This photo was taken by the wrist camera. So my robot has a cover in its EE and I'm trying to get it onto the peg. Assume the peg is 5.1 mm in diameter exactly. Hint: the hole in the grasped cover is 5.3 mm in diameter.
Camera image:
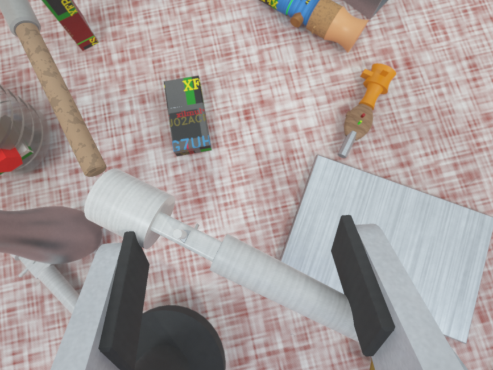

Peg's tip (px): (96, 171)
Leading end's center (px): (103, 193)
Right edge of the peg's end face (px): (107, 167)
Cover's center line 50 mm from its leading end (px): (301, 293)
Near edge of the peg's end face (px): (94, 167)
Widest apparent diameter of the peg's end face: 24 px
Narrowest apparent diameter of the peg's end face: 9 px
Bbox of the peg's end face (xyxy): [84, 165, 107, 177]
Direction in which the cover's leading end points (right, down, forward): [-0.90, -0.42, 0.12]
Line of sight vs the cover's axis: 65°
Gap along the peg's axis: 4.3 mm
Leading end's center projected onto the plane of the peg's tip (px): (95, 178)
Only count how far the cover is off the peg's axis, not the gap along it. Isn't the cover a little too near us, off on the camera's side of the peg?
No
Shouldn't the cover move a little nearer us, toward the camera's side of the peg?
Yes
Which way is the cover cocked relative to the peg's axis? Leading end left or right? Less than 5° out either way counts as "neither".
Left
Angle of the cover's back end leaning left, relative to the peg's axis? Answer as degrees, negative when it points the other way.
-33
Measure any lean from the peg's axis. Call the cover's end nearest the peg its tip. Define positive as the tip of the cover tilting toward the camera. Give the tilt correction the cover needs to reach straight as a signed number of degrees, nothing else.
12
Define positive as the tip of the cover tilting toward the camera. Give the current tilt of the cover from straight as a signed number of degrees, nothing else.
-12
